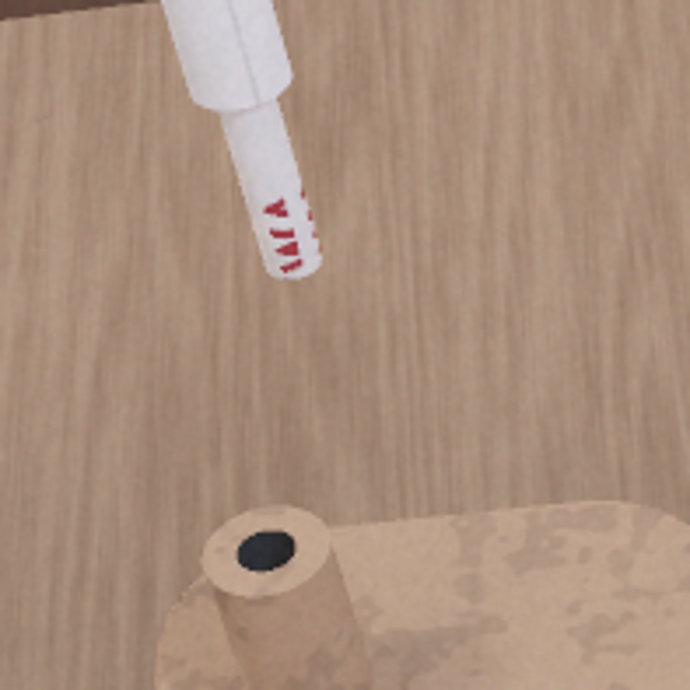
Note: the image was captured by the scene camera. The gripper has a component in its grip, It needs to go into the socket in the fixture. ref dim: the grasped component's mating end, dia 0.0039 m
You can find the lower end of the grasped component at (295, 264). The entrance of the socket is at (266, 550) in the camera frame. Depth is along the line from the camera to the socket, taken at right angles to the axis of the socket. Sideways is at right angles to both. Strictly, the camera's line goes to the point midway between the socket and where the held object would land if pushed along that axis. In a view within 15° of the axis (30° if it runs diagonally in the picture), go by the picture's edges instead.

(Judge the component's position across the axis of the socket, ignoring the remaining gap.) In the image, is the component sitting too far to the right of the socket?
Yes
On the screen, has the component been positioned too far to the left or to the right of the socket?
It has been positioned too far to the right.
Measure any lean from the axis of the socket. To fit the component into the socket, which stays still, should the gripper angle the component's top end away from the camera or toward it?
Angle the top end 8 degrees toward the camera.
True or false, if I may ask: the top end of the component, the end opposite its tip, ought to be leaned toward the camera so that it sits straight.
True
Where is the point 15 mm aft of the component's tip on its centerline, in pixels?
(237, 71)
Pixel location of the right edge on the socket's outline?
(295, 542)
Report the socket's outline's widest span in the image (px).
61 px
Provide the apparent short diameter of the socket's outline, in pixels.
40 px
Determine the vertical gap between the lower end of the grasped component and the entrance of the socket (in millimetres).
26.8 mm
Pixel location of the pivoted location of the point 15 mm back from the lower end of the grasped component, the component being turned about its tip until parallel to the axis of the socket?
(241, 87)
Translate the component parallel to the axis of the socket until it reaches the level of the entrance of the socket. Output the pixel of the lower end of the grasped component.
(378, 541)
